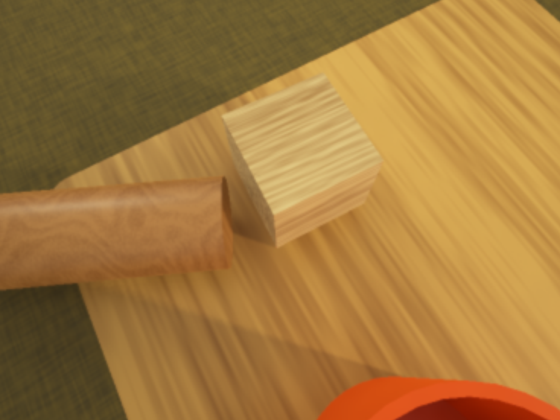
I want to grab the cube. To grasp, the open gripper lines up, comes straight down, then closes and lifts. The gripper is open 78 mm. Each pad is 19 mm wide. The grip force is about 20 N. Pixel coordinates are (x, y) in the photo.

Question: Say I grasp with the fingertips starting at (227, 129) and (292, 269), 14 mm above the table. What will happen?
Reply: It's held firmly, and lifts cleanly.
